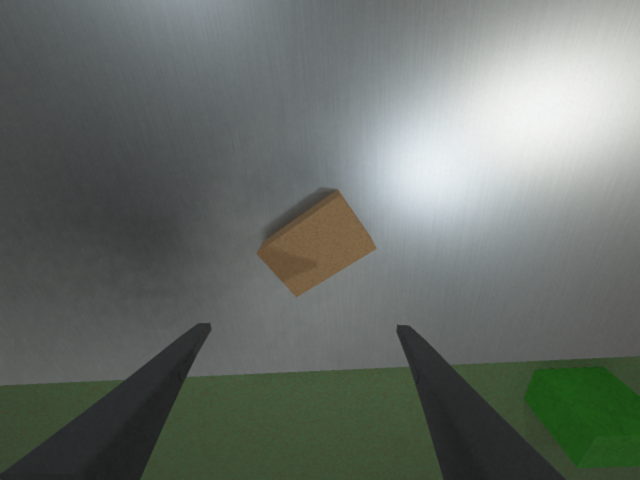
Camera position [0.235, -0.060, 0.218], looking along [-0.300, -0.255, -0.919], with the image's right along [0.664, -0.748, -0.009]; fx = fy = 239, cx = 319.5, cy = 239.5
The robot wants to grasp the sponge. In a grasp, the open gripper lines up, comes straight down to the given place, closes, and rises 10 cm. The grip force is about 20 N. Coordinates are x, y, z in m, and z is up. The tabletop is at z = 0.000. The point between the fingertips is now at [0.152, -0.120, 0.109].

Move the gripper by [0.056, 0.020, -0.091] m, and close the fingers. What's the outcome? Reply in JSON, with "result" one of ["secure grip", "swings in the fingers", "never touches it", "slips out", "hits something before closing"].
{"result": "slips out"}

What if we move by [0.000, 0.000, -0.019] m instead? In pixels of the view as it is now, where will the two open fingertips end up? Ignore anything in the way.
[223, 305] and [388, 307]

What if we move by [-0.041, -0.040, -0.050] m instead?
[250, 335] and [375, 336]

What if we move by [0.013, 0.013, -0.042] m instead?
[230, 263] and [381, 264]

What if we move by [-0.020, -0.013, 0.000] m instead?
[211, 354] and [385, 356]
